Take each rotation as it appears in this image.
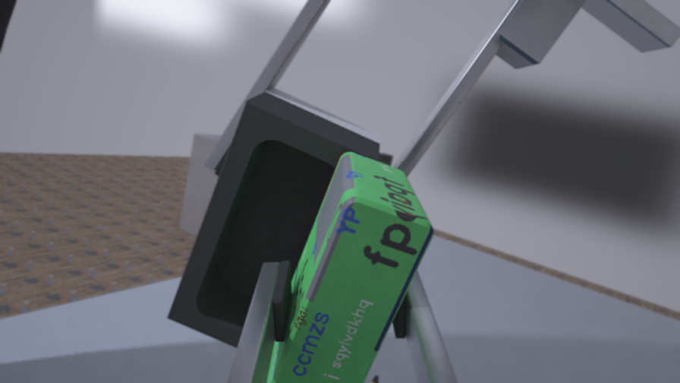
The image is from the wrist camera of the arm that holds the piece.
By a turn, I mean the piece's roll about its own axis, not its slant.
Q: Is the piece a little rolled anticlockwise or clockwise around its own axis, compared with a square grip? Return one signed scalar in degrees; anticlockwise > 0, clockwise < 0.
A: -22
